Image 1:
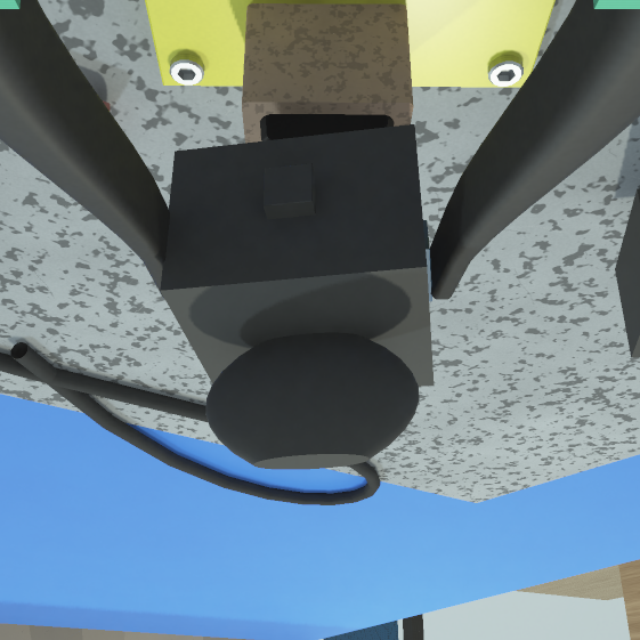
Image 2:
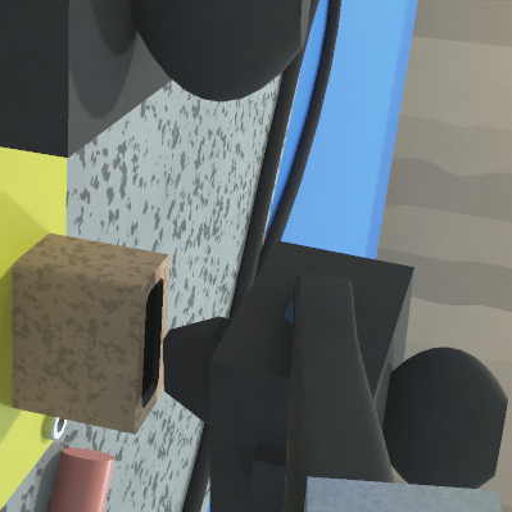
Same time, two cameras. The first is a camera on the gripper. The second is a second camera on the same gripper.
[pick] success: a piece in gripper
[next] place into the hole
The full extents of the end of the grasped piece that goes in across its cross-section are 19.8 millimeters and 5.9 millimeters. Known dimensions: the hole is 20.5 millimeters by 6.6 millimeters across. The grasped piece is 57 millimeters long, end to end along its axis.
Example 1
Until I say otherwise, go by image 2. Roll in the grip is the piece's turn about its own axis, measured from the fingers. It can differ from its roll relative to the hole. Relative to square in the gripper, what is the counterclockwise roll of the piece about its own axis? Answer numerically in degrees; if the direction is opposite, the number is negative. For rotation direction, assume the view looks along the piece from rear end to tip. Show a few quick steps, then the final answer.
Across its tip, its midline runs from (166, 334) to (168, 386)
Square in the fingers, that would run from (168, 331) to (166, 389)
So it's rolled about 9° counterclockwise
Final answer: 9
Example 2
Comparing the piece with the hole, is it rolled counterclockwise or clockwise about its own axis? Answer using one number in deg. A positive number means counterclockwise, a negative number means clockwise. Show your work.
Across its tip, its midline runs from (166, 334) to (168, 386)
Matched to the hole, that would run from (168, 331) to (166, 389)
So it's rolled about 9° counterclockwise
Final answer: 9
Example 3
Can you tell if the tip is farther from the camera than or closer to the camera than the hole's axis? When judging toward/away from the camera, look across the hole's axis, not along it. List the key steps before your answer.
Image 2: tip at (167, 360), hole at (152, 343)
Image 1: tip at (310, 144), hole at (326, 131)
Let g be the gap along the axis, d the offset away from image 2's camera, and s the offset downward in image 2
s ≈ 2.3 mm
In image 2 it looks 3.1 mm out along the axis: 0.96 g + 0.28 d = 3.1
In image 1 it looks -2.8 mm across the axis (right is positive): -0.57 d - 0.82 s = -2.8
Solving: g = 2.8 mm, d = 1.6 mm
Final answer: farther
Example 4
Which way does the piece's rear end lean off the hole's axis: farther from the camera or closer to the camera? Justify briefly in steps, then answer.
If it were straight, the piece would be seen about 75° from end-on
It's seen about 72° from end-on
Its rear end leans 75 - 72 = 3° closer to the camera, so its tip points farther from the camera
Final answer: closer
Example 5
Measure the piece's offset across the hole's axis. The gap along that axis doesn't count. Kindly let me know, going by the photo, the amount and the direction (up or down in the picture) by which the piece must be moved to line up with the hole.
Up, 2.3 mm
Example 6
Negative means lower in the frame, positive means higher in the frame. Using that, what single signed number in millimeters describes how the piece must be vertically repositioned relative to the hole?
+2.3 mm
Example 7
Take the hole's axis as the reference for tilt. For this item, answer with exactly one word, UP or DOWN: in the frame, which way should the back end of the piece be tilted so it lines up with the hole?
UP
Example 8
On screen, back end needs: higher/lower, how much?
Higher, 2°
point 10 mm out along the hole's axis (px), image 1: (327, 179)
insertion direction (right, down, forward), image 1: [0.01, -0.90, 0.45]
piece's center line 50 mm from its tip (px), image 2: (458, 428)
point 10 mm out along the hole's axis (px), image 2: (208, 354)
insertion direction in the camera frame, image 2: [-0.97, -0.15, 0.17]
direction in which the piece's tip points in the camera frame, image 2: [-0.96, -0.16, 0.23]
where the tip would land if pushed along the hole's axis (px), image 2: (152, 357)
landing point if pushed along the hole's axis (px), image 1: (310, 131)
